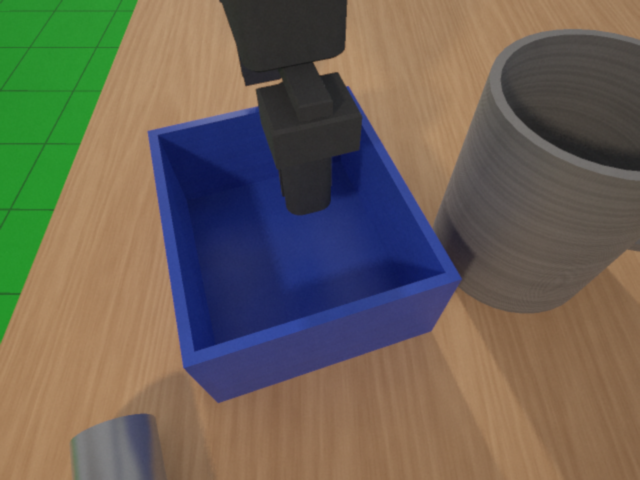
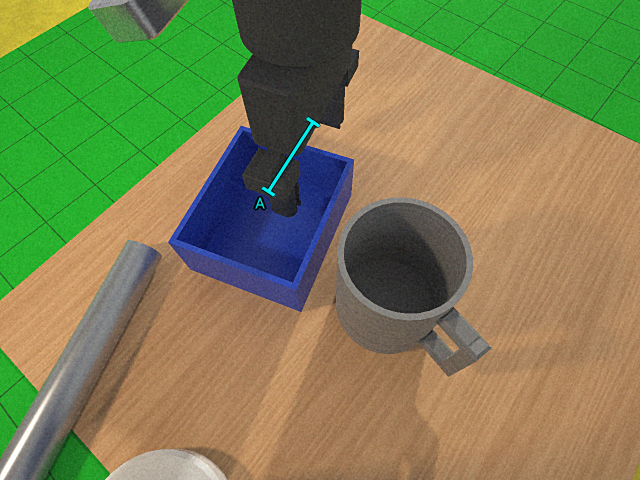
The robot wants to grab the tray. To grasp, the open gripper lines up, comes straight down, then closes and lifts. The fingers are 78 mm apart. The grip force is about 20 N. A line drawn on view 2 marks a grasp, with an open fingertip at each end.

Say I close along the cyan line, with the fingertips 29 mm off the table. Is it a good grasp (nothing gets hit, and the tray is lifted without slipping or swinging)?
Yes

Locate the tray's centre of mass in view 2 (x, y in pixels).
[271, 219]
